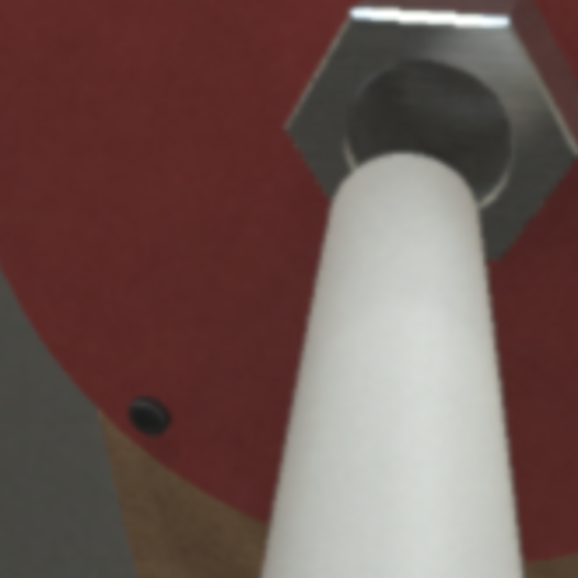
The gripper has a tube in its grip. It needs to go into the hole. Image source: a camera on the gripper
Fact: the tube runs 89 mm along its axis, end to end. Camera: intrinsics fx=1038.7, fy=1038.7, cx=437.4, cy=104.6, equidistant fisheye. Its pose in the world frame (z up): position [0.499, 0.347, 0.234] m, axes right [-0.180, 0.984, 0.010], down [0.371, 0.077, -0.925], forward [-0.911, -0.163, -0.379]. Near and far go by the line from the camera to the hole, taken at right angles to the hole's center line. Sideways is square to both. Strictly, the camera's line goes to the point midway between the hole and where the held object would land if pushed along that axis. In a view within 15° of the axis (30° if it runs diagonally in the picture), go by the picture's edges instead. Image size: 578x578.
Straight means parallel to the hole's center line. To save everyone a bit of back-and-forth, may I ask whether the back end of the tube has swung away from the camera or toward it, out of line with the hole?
Toward

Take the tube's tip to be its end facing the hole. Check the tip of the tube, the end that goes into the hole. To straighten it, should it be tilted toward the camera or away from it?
Toward the camera

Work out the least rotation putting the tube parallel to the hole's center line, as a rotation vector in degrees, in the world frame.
[0, 4, -11]

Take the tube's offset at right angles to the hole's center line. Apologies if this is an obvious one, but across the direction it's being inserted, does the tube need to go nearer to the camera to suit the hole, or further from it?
nearer

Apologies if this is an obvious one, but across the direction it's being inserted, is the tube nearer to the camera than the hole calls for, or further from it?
further

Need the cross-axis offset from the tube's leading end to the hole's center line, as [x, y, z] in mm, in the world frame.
[0.0, 0.2, 3.6]

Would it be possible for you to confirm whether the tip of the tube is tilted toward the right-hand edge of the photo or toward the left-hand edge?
It is tilted toward the left-hand edge.

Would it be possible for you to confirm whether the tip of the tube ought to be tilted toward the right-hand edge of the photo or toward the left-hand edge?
It ought to be tilted toward the right-hand edge.

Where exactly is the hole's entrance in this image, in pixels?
(427, 142)

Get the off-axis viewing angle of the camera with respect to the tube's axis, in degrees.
24.5°

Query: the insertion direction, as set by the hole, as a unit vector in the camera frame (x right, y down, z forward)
[0.18, -0.37, 0.91]

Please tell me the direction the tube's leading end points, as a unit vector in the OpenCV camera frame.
[-0.01, -0.31, 0.95]

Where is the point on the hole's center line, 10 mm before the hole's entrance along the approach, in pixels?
(406, 186)

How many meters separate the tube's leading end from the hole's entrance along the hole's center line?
0.010 m

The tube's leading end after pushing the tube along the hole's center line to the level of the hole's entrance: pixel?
(425, 174)
